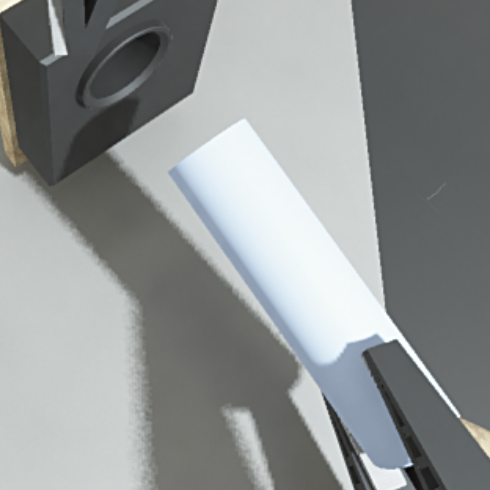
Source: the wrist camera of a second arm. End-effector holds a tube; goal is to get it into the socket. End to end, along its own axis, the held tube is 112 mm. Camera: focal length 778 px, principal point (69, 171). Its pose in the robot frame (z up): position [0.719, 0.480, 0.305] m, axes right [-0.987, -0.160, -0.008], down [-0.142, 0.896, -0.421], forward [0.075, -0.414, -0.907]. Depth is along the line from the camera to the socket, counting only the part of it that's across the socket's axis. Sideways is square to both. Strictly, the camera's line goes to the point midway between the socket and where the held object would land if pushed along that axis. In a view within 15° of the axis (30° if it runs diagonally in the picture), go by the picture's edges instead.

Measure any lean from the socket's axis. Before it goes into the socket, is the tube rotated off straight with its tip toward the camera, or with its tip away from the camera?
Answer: It's rotated with its tip toward the camera.
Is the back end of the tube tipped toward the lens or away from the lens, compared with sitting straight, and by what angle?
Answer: Away from the lens, 13°
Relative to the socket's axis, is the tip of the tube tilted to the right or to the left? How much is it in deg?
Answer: 6° right
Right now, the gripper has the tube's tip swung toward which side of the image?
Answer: Right
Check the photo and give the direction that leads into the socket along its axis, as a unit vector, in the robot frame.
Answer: [0.71, -0.70, 0.00]
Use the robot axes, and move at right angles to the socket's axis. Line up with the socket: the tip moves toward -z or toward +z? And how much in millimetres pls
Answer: 3 mm +z
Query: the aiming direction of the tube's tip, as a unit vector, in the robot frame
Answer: [0.68, -0.69, 0.25]
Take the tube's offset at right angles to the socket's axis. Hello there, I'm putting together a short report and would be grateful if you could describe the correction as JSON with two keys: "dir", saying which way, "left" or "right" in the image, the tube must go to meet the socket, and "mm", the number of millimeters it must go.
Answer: {"dir": "left", "mm": 2}
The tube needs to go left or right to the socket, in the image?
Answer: Left
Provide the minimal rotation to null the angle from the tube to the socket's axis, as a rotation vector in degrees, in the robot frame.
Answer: [10, 10, 1]
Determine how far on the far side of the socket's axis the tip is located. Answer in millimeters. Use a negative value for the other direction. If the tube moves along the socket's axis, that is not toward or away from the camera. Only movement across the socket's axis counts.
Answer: 4
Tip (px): (205, 145)
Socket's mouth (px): (128, 70)
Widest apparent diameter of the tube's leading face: 94 px
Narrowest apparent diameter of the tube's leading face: 3 px
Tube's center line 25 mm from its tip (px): (250, 208)
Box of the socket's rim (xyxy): [92, 35, 164, 102]
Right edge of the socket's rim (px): (162, 38)
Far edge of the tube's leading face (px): (207, 146)
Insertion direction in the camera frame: [-0.59, -0.73, 0.34]
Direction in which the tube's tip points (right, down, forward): [-0.56, -0.82, 0.11]
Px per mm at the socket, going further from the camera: 1.2
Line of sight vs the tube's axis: 88°
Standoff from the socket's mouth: 37 mm
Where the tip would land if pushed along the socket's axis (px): (136, 69)
